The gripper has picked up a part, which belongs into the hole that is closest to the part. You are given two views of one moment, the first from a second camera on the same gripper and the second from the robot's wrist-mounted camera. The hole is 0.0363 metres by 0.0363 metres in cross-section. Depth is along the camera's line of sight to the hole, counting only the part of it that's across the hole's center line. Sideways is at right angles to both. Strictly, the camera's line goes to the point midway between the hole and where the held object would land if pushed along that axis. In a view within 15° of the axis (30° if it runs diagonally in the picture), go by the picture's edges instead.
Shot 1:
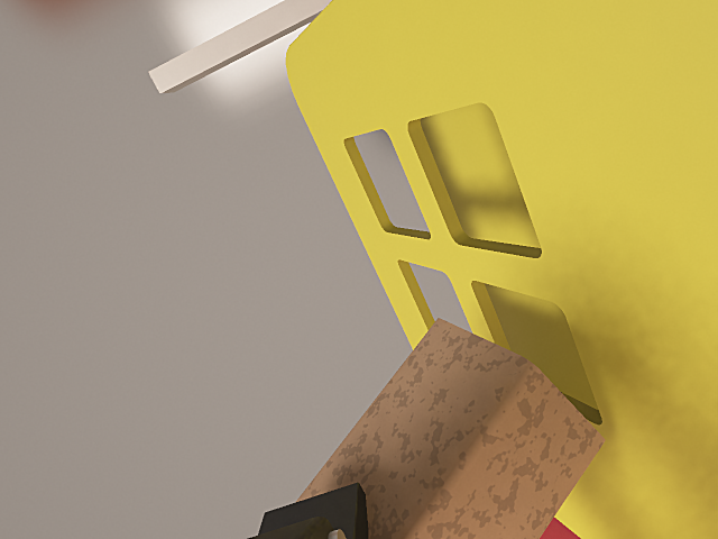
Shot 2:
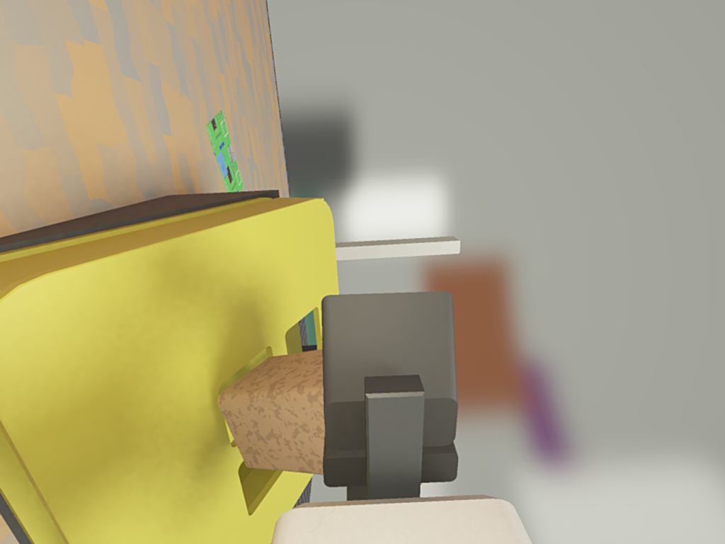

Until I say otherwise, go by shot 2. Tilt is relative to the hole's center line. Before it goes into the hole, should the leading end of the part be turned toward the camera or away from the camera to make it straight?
toward
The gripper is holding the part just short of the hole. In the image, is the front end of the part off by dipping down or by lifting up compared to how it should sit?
down
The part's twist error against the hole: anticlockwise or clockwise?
The twist error is clockwise.
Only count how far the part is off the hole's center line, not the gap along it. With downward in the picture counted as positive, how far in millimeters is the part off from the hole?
+4.5 mm
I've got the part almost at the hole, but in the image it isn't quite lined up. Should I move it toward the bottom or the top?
top
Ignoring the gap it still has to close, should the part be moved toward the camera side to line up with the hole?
No
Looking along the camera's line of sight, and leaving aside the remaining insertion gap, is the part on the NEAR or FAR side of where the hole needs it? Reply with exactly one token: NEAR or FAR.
NEAR
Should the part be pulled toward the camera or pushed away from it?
pushed
